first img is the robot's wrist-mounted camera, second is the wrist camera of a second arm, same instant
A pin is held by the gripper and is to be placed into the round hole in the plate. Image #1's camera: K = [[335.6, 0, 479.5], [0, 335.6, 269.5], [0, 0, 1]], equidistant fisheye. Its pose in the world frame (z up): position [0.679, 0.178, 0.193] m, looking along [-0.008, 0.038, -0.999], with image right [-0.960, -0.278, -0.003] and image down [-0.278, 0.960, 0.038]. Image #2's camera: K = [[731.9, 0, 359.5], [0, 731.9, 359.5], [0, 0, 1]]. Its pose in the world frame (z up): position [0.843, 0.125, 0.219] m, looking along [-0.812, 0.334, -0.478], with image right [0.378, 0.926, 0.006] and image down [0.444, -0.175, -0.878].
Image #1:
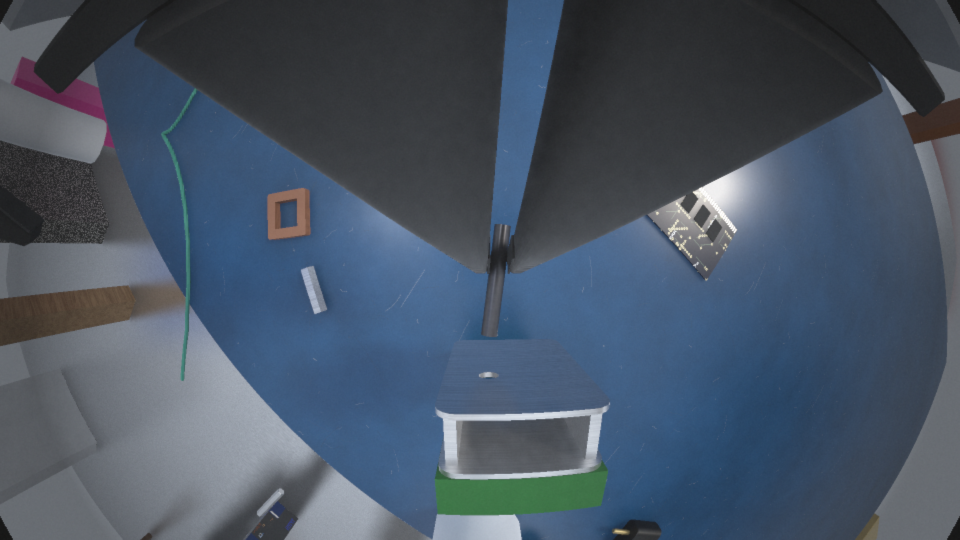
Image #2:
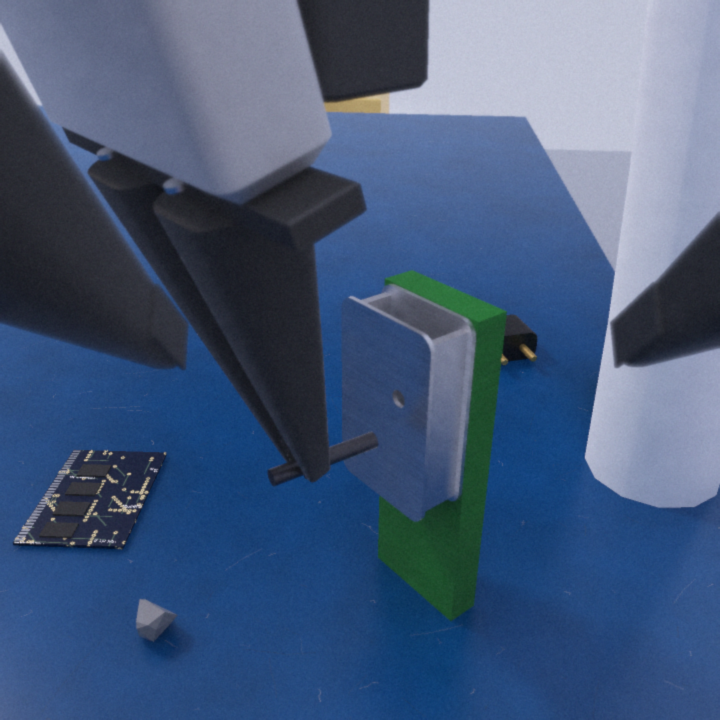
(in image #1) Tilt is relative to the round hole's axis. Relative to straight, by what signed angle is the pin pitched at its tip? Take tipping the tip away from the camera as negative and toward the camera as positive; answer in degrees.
+2°

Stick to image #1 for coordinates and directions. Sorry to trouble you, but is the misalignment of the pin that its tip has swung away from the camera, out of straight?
No

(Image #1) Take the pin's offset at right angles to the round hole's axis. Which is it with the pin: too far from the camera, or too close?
Too far from the camera, 12 mm.

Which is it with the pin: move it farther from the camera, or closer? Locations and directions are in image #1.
Move it closer to the camera, 12 mm.
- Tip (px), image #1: [489, 335]
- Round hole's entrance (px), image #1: [488, 375]
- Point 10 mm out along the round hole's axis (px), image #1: [488, 342]
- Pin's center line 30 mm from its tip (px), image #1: [500, 242]
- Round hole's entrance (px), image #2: [398, 398]
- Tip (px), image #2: [373, 439]
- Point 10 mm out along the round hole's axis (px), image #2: [373, 409]
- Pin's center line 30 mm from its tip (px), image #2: [287, 471]
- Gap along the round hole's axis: 10 mm
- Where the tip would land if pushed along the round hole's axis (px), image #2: [396, 429]
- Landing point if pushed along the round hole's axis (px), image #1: [489, 363]

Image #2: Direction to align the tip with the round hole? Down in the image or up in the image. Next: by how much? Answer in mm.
Up, 9 mm

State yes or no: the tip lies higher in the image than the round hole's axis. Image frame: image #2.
No

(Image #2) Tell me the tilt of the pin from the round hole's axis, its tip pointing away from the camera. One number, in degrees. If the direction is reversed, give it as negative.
-6

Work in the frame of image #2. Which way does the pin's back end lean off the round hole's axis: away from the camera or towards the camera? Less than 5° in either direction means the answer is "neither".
Away
